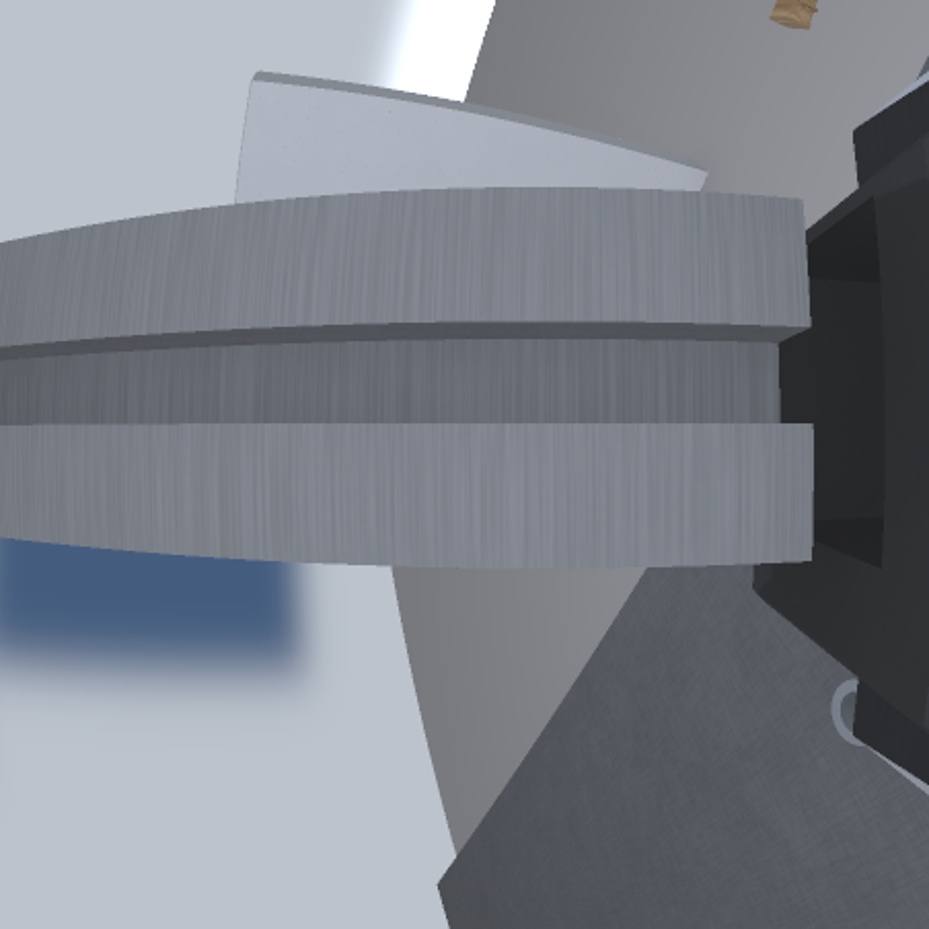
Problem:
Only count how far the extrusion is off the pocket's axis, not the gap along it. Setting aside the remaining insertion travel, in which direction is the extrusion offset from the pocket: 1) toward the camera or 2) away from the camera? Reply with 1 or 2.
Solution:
2
